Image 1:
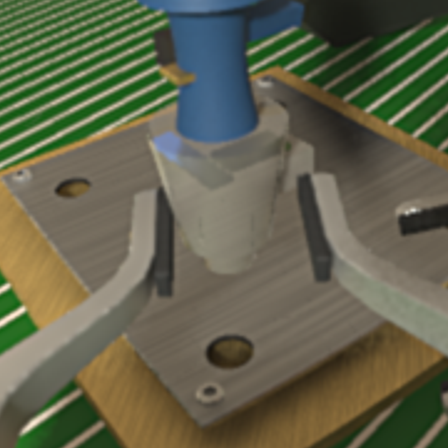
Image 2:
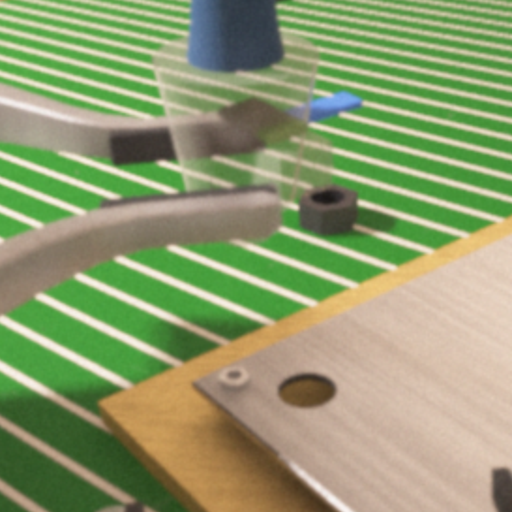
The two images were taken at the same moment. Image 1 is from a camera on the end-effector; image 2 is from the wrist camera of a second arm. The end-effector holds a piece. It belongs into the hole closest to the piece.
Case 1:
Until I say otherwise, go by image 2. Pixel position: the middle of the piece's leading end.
(243, 232)
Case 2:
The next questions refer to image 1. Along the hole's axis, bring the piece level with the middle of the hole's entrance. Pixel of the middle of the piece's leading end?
(241, 380)
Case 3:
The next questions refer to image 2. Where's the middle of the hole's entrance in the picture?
(307, 390)
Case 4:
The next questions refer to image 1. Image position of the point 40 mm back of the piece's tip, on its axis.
(210, 44)
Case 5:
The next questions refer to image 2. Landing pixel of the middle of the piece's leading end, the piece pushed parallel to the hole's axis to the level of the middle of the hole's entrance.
(258, 402)
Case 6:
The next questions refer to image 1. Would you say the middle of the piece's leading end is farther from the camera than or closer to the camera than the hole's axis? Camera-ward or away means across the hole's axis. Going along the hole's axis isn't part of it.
Closer
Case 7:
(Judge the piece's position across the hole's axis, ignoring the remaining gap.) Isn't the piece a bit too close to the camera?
Yes
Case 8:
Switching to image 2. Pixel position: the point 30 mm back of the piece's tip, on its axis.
(234, 32)
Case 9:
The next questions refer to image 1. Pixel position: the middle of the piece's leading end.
(228, 259)
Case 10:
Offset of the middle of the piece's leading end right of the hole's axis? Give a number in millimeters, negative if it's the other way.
+1.7
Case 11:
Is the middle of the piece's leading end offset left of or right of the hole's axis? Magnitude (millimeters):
Right, 1.7 mm
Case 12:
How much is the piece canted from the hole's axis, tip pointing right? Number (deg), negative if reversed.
-1
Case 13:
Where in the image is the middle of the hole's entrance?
(229, 351)
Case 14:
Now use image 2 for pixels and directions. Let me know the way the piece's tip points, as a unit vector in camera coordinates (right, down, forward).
[0.03, 0.82, 0.57]
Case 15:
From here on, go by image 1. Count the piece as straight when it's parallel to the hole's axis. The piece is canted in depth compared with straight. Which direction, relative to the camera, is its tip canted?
Toward the camera
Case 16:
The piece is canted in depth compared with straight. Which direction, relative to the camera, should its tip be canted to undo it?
Away from the camera
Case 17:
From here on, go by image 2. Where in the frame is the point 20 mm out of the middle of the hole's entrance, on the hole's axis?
(302, 288)
